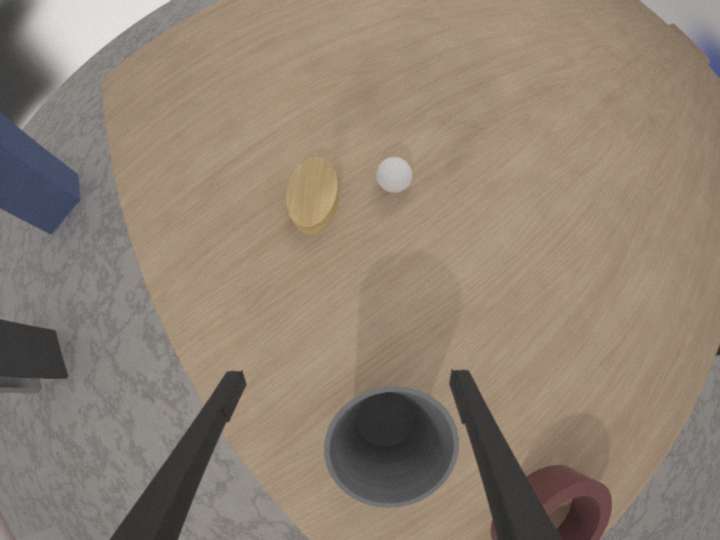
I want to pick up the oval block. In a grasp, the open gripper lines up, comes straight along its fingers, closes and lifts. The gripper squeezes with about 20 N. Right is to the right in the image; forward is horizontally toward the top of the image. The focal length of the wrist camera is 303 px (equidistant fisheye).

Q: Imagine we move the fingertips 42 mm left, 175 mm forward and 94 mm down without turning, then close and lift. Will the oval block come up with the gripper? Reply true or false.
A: false
